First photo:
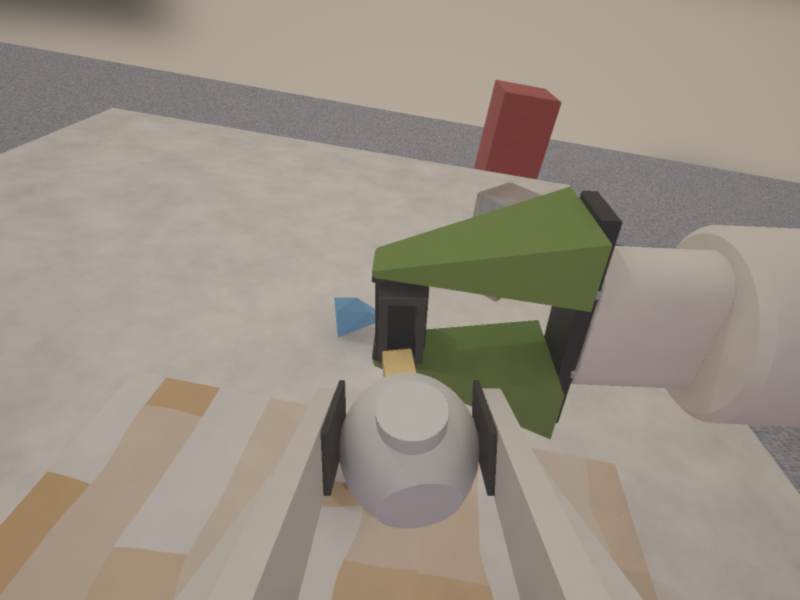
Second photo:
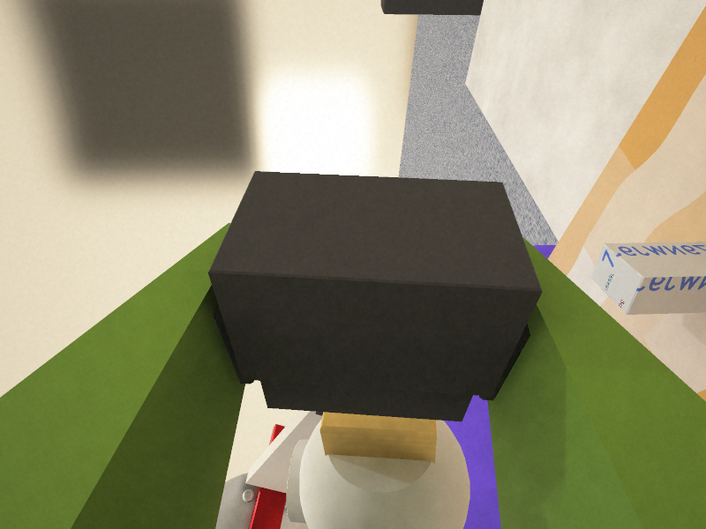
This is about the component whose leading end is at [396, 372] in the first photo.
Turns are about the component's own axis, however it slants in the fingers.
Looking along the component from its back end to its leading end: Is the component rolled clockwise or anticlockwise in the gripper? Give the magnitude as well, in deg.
clockwise, 1°
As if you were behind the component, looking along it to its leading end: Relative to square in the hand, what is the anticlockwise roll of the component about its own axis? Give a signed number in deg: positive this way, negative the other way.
-1
